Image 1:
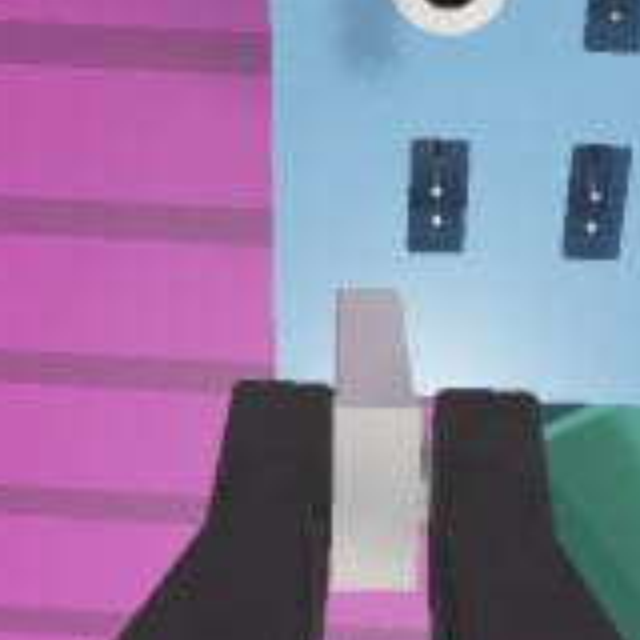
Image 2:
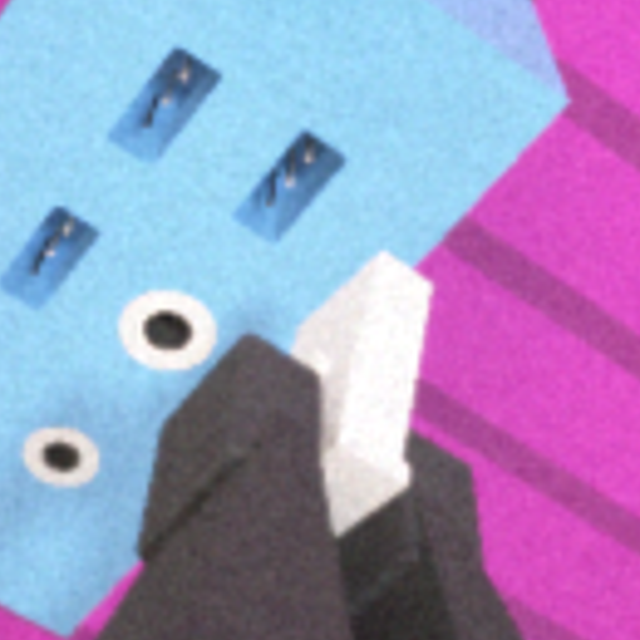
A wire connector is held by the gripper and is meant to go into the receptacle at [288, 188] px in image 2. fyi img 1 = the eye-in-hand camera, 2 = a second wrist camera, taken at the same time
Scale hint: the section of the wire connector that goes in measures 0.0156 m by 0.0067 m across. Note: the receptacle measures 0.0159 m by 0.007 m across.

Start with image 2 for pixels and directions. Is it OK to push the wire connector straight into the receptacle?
Not yet. Tilt the wire connector's rear end 10° to the right and 8° toward the viewer, pivoting on its tip. Move the wire connector 9 mm to the left. Then guide it straight in.
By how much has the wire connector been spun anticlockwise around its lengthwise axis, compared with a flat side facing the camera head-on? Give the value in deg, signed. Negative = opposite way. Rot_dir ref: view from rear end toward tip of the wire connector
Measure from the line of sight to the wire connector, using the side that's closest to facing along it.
-27
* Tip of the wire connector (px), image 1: [366, 357]
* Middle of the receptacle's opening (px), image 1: [438, 197]
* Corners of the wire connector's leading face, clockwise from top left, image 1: [335, 286], [400, 287], [396, 425], [333, 424]
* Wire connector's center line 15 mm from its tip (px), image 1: [371, 431]
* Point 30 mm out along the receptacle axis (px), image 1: [442, 357]
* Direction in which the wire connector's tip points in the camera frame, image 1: [-0.03, -0.25, 0.97]
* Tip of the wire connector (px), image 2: [363, 306]
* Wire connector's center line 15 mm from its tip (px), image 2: [338, 412]
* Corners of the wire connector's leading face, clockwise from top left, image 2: [297, 327], [382, 249], [433, 284], [345, 359]
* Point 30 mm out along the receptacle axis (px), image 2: [275, 336]
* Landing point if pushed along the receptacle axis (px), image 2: [361, 192]
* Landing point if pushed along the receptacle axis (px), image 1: [373, 231]
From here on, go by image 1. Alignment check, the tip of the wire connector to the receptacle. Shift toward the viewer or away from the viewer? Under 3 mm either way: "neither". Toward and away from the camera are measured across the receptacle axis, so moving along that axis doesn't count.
Toward
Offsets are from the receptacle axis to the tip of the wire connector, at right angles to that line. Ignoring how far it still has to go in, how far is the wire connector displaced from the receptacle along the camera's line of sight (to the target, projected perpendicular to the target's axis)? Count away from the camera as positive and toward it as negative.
+5 mm
